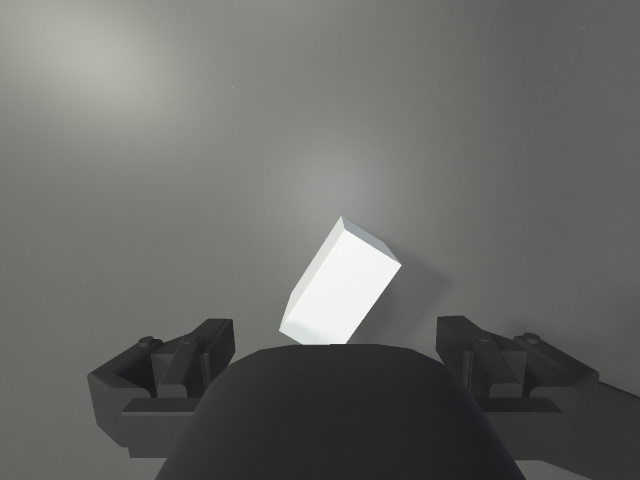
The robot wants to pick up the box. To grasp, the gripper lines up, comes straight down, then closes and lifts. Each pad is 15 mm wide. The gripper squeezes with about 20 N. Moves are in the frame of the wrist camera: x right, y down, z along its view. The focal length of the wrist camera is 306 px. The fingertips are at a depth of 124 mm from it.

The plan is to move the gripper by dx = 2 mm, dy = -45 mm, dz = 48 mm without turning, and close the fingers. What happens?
It slips out of the fingers as they lift.

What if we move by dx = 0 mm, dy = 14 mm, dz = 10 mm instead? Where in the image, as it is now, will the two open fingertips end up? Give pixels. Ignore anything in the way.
[241, 358] and [426, 357]
